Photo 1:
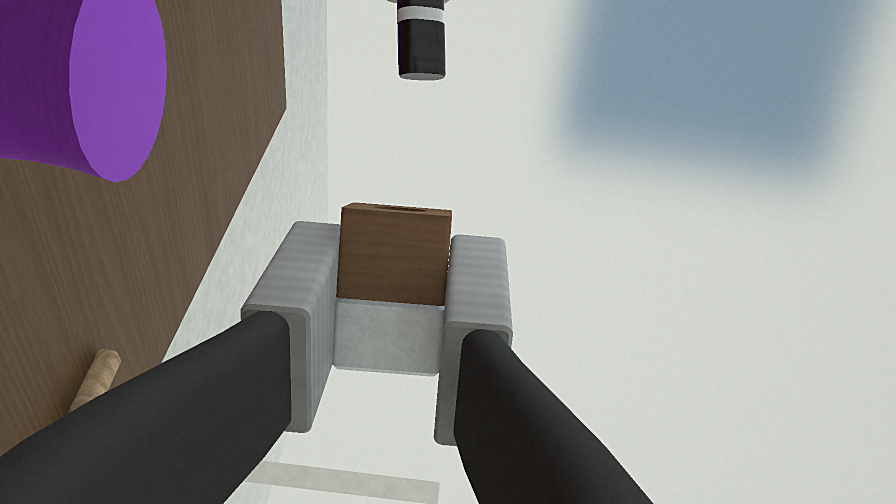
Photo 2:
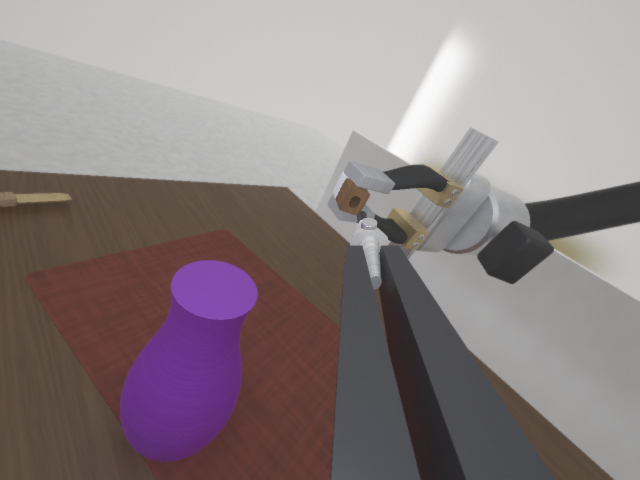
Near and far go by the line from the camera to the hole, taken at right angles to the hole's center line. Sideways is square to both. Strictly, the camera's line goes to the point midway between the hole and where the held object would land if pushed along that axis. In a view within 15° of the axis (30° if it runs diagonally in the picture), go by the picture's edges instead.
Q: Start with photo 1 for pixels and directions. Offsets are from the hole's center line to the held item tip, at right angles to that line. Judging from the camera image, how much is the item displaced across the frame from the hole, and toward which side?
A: 2 mm toward the right
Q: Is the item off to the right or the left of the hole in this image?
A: The right
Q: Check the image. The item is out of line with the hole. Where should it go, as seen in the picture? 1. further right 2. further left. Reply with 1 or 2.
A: 2
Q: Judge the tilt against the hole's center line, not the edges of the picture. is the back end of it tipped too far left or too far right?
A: left
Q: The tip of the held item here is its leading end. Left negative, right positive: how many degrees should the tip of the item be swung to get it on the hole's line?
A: -5°
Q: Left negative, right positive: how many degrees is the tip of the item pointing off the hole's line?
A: 5°
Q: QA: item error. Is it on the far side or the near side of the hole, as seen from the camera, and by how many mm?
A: Far side, 2 mm
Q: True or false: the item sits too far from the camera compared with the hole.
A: True
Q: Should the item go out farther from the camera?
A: No
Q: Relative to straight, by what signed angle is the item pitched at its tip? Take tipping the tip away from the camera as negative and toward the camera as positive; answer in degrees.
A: +6°
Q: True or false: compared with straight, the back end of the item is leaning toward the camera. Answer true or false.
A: false
